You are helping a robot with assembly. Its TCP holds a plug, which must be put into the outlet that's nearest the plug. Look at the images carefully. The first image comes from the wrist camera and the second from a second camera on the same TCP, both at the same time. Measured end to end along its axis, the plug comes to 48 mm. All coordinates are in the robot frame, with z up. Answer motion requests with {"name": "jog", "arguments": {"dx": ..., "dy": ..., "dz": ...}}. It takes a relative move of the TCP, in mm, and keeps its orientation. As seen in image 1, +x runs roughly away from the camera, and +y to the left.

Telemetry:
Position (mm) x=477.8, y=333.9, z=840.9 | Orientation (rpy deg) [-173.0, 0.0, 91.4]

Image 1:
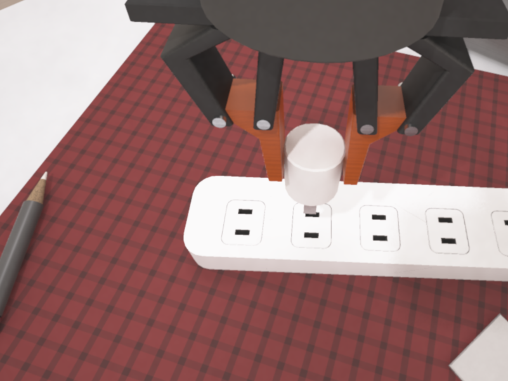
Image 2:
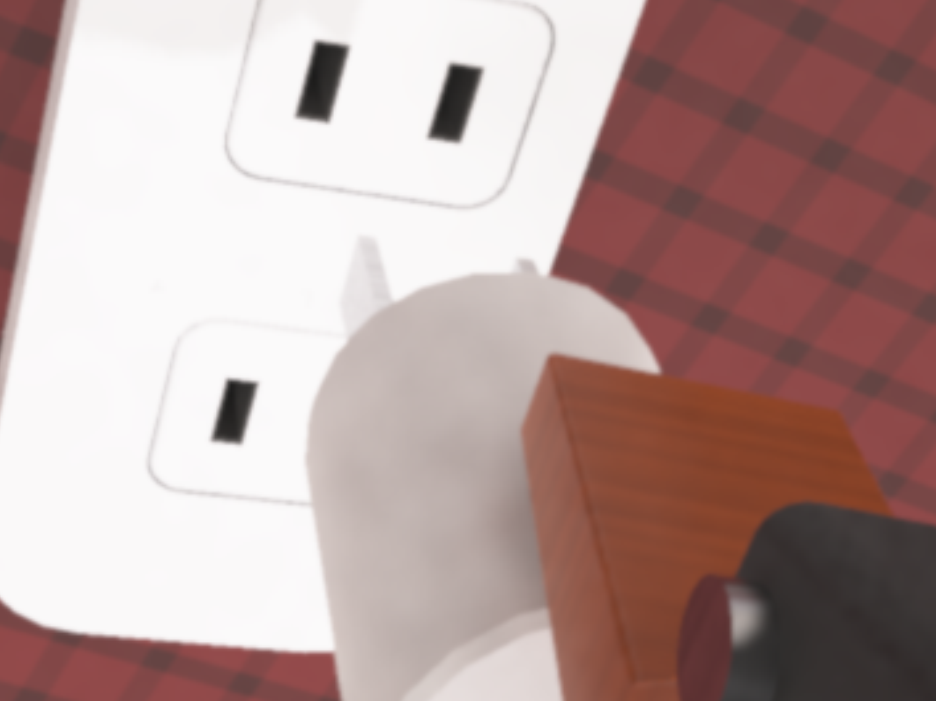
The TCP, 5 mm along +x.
{"name": "jog", "arguments": {"dx": 5.0, "dy": 0.0, "dz": 0.0}}
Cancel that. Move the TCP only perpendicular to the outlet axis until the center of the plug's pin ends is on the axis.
{"name": "jog", "arguments": {"dx": 0.0, "dy": -1.4, "dz": 0.0}}
